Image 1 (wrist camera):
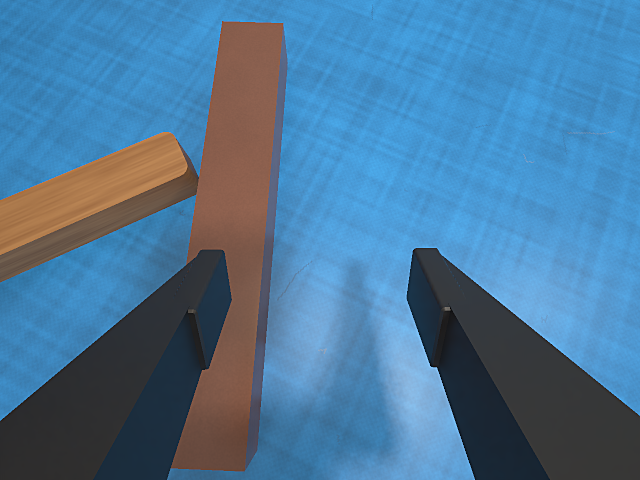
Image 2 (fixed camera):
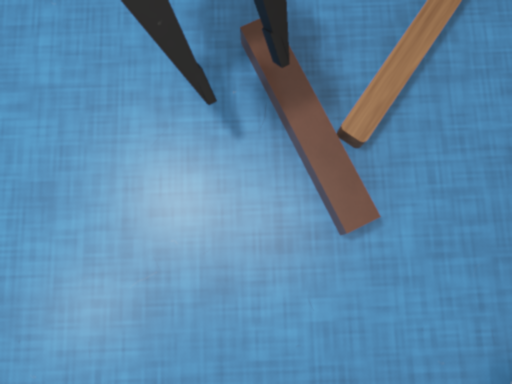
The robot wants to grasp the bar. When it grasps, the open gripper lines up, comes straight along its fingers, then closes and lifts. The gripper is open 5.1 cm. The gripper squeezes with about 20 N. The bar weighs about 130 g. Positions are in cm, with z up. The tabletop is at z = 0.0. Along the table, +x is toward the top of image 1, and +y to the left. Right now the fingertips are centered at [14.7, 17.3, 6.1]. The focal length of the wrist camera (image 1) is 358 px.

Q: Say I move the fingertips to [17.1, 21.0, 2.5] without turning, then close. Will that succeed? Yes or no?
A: Yes
